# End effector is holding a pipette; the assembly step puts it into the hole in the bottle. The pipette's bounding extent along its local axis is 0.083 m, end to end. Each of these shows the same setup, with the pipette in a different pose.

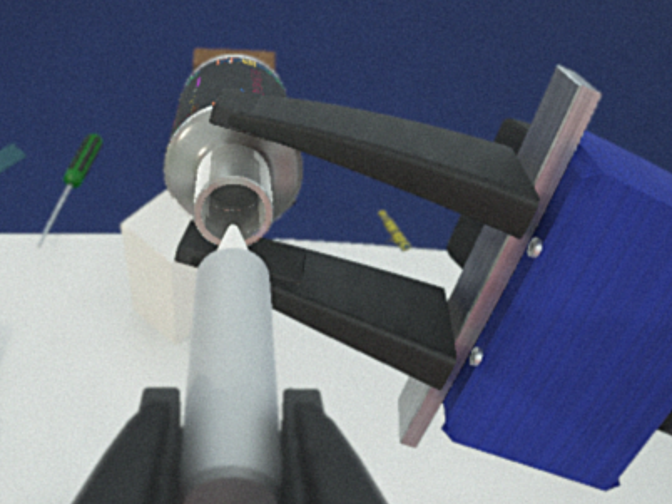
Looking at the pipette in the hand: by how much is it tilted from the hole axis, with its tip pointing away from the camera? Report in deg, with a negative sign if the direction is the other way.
0

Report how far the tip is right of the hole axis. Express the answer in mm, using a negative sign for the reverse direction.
0.0

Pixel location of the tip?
(233, 229)

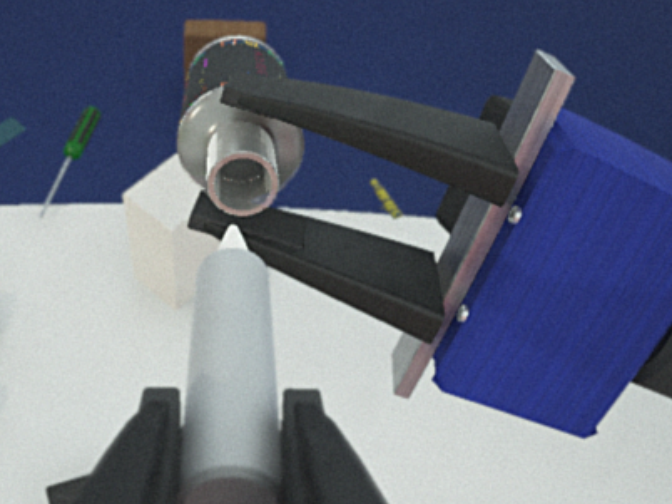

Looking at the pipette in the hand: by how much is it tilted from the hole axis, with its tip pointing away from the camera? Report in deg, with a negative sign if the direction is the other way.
3

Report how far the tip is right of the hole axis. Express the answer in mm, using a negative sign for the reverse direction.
-2.8

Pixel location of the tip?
(233, 229)

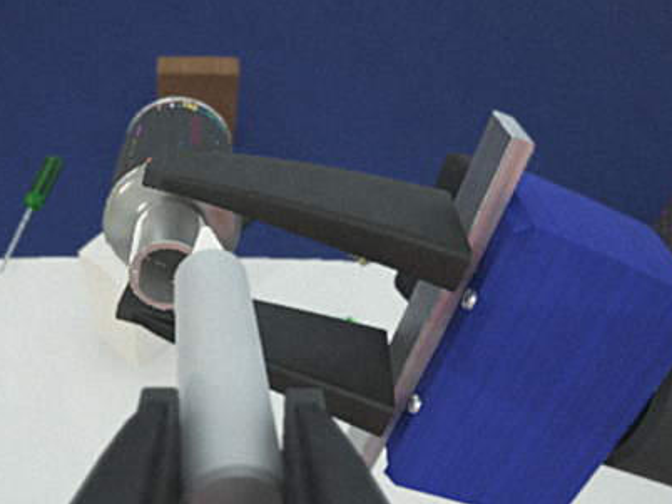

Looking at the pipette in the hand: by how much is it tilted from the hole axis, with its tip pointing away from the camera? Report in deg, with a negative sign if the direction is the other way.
0

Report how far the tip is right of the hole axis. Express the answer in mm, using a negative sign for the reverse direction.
8.3

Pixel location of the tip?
(205, 230)

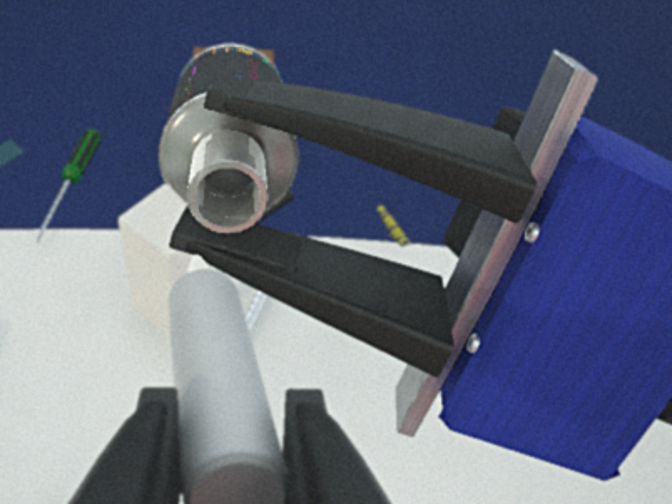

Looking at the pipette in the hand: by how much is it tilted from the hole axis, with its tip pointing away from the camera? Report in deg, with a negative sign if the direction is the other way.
6

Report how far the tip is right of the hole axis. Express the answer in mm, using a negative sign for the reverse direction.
-6.1

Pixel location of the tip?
(196, 259)

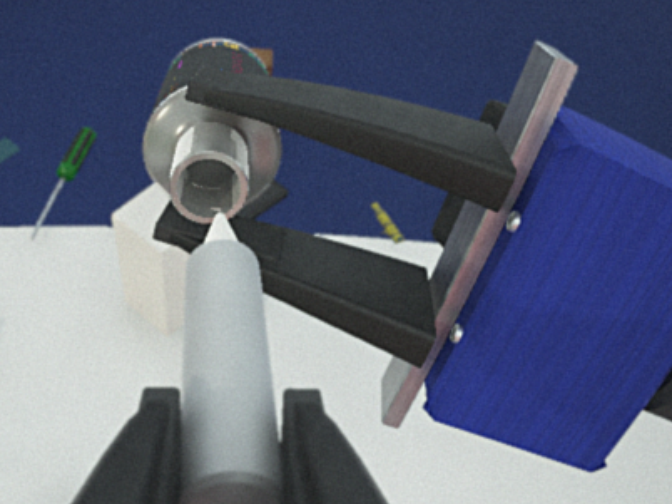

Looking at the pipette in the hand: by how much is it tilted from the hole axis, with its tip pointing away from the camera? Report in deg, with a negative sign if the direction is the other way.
-2

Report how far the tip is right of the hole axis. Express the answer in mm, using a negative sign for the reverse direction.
3.0

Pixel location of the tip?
(220, 217)

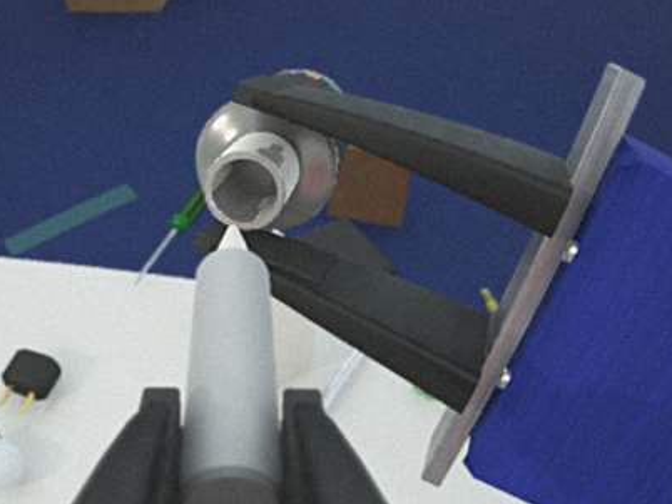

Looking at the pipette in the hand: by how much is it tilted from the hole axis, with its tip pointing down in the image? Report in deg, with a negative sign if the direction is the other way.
-7

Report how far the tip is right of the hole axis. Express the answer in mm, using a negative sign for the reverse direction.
-1.6

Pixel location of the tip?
(233, 229)
